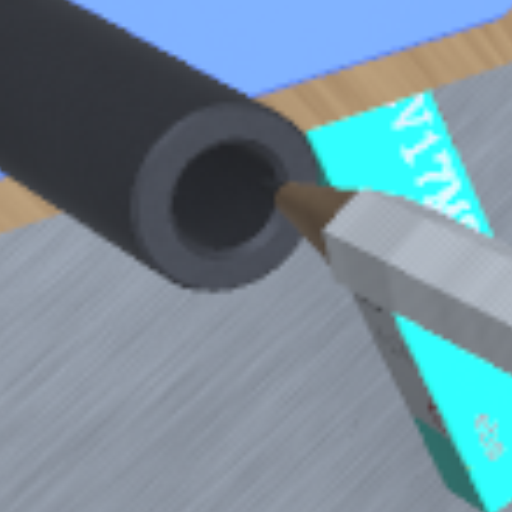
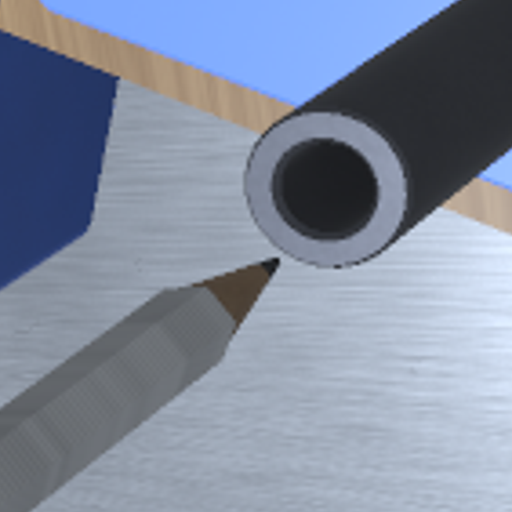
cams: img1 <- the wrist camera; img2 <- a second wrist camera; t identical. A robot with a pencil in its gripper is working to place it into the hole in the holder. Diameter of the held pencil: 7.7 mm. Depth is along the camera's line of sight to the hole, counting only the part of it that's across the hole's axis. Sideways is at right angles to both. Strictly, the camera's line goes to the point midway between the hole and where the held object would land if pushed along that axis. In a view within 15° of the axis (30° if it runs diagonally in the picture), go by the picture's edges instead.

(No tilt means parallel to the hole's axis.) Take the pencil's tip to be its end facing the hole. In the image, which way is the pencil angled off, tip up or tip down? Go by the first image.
Tip down
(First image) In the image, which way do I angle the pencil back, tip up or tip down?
Tip up
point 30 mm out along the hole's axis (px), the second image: [146, 320]
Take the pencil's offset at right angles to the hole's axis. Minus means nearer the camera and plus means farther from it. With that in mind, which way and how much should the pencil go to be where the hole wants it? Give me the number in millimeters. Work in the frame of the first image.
+3 mm
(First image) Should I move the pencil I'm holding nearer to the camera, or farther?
I should move it farther.
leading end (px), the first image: [264, 184]
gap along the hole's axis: 7 mm
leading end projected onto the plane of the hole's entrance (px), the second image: [315, 231]
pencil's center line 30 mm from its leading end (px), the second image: [83, 407]
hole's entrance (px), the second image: [323, 190]
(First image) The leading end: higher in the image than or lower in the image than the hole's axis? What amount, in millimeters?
higher, 2 mm
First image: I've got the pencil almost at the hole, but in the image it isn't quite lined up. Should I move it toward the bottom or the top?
bottom
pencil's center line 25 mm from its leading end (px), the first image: [469, 288]
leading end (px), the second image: [276, 261]
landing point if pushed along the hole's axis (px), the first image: [212, 154]
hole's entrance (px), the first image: [230, 199]
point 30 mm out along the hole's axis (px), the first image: [462, 337]
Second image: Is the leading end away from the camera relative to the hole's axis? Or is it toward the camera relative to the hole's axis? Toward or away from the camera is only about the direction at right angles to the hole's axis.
away
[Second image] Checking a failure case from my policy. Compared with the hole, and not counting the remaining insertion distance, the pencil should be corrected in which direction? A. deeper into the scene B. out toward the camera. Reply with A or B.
B
